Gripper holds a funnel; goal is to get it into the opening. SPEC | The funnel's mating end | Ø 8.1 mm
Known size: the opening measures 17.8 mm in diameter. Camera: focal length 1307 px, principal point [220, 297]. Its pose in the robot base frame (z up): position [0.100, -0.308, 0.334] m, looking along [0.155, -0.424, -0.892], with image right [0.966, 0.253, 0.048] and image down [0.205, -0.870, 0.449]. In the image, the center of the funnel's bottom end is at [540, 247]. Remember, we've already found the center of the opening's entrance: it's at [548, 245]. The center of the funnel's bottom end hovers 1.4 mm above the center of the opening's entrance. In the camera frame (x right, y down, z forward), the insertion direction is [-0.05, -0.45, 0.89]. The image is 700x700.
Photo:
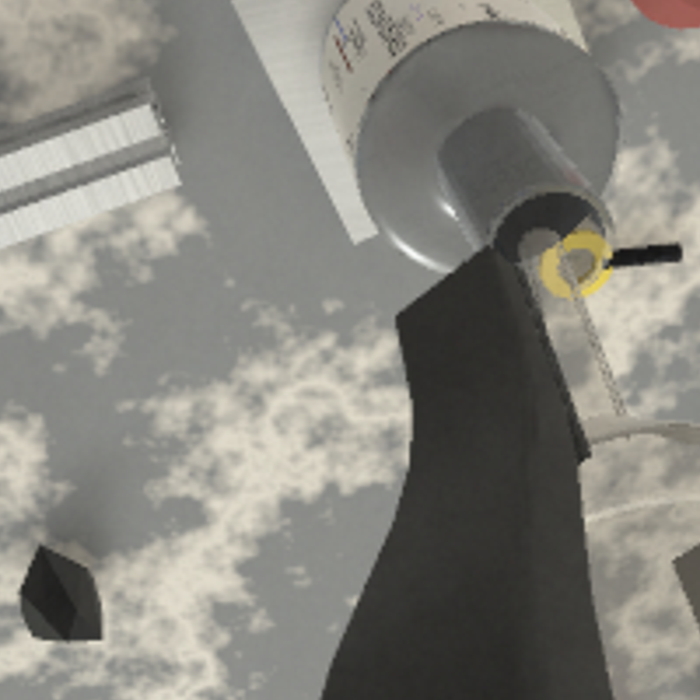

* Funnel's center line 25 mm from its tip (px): [567, 334]
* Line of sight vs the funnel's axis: 30°
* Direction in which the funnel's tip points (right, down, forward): [0.06, -0.52, 0.86]
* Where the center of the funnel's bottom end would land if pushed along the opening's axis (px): [538, 243]
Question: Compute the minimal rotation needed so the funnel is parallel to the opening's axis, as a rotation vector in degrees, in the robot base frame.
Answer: [-6, 5, 0]
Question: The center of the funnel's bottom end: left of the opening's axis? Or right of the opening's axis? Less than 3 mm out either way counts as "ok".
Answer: ok
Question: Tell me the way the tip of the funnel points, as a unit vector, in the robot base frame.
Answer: [0.08, 0.10, -0.99]
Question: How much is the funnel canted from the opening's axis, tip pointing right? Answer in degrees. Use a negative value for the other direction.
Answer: 6
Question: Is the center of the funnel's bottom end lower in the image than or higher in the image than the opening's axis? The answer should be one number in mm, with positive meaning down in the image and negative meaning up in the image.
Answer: -0.4
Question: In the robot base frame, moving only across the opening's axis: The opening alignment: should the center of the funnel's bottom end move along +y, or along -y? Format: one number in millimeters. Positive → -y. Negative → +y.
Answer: -0.1
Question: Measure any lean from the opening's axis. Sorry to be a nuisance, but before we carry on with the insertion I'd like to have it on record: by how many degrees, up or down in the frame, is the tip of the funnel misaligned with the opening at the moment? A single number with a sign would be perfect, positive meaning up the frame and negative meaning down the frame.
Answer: +4°
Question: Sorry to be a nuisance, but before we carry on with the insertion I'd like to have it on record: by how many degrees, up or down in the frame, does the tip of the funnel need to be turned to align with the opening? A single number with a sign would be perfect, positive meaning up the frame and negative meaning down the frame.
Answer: -4°
